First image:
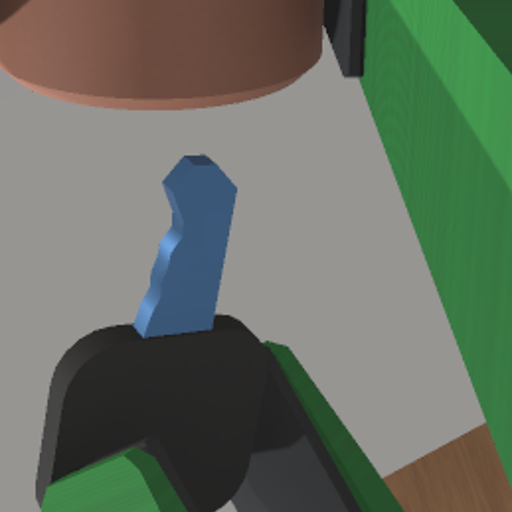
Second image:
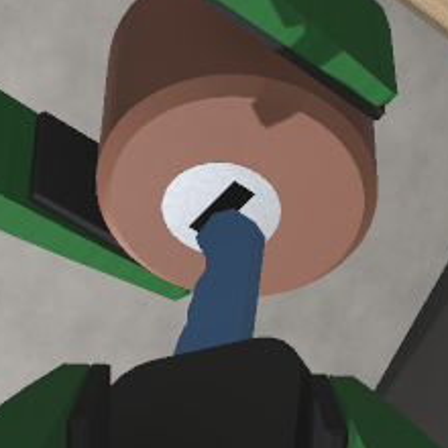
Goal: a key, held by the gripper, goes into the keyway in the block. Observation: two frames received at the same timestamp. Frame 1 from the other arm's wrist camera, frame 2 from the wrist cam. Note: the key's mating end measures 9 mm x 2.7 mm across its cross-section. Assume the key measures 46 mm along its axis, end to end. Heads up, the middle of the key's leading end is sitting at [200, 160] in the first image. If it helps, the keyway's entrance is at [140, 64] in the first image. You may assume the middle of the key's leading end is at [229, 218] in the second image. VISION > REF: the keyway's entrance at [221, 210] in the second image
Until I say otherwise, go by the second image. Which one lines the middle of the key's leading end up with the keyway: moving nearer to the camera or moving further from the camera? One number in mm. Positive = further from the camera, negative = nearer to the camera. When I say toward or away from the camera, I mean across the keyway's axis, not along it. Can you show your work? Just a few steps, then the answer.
The second image: tip at [229, 218], keyway at [221, 210]
The first image: tip at [200, 160], keyway at [140, 64]
Let g be the gap along the axis, d the offset away from the second image's camera, and s the offset to the right in the second image
s ≈ 0.9 mm
In the second image it looks 0.9 mm out along the axis: 0.65 g + 0.76 d = 0.9
In the first image it looks 10.4 mm out along the axis: 0.95 g - 0.18 d - 0.24 s = 10.4
Solving: g = 9.8 mm, d = -7.2 mm
So: +7.2
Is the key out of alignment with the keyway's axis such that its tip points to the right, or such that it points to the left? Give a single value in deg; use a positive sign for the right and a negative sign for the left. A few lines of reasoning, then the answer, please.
Tip at [229, 218]
30 mm back along its center line: [199, 429]
If it were straight, that would be at [224, 409]
The difference has a component of 24.7 px to the left
At about 9.32 px/mm, that's 24.7 / 9.32 = 2.7 mm
Its rear end leans asin(2.7 / 30) = 5° that way, so its tip points to the right
So: +5
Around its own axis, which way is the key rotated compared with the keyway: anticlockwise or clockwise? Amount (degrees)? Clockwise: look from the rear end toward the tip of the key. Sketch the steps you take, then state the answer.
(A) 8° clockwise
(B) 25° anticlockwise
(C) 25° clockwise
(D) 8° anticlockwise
Across its tip, its midline runs from [219, 221] to [239, 216]
Matched to the keyway, that would run from [222, 224] to [235, 213]
So it's rolled about 25° clockwise
So: C
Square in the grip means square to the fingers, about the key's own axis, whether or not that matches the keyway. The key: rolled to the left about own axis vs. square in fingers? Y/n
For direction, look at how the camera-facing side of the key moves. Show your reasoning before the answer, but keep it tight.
Across its tip, its midline runs from [219, 221] to [239, 216]
Square in the fingers, that would run from [217, 217] to [240, 220]
So it's rolled about 29° to the left
So: yes
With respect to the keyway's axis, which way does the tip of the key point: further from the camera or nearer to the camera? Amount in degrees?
nearer, 7°
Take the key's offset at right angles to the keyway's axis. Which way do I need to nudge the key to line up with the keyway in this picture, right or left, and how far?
Left, 0.9 mm
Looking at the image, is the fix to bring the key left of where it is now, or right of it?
The fix is to bring it left.
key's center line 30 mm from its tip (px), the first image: [158, 401]
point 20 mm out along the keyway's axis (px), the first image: [141, 233]
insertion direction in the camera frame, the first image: [0.03, -0.96, -0.29]
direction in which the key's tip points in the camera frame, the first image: [0.18, -0.94, -0.28]
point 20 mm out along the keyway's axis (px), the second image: [218, 324]
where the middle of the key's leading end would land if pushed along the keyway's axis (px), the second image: [230, 164]
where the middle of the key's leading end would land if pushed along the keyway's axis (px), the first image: [200, 74]
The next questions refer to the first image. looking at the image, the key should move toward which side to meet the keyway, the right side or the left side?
the left side
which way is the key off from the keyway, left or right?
right
